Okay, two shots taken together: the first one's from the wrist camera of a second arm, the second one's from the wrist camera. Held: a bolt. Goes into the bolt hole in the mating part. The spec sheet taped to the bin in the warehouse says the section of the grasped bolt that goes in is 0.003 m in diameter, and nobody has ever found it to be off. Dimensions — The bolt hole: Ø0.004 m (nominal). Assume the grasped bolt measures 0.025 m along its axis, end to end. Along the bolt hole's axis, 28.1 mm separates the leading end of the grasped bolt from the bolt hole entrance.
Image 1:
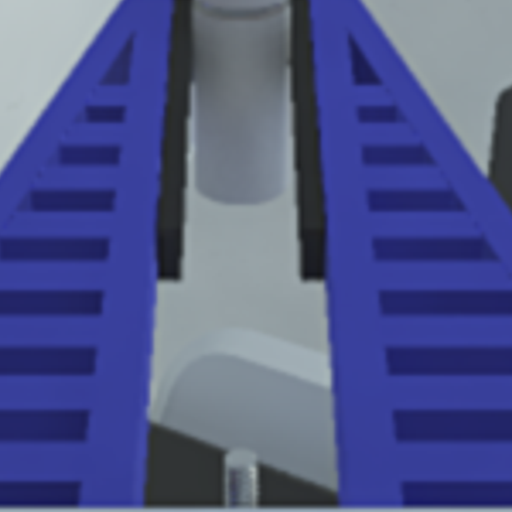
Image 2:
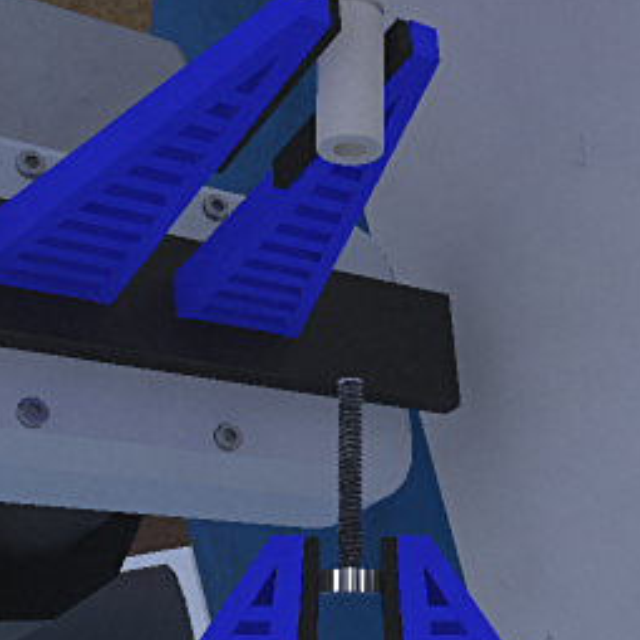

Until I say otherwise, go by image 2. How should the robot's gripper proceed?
It's lined up and straight, so push it straight in.
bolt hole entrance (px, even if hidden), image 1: (241, 183)
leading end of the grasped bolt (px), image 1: (241, 457)
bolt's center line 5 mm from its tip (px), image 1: (241, 502)
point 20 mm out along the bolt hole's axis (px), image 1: (241, 382)
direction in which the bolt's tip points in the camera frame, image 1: [0.00, -0.94, -0.35]
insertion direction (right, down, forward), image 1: [0.00, -0.94, -0.35]
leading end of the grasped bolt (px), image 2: (350, 380)
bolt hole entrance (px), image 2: (350, 150)
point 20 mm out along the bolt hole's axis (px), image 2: (350, 312)
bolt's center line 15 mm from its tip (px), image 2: (350, 509)
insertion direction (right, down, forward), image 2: [0.00, -0.99, 0.14]
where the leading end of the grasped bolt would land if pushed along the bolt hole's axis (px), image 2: (350, 150)
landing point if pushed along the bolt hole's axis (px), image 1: (241, 183)

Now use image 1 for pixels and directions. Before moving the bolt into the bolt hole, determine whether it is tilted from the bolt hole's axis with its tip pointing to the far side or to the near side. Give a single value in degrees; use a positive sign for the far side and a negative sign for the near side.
0.0
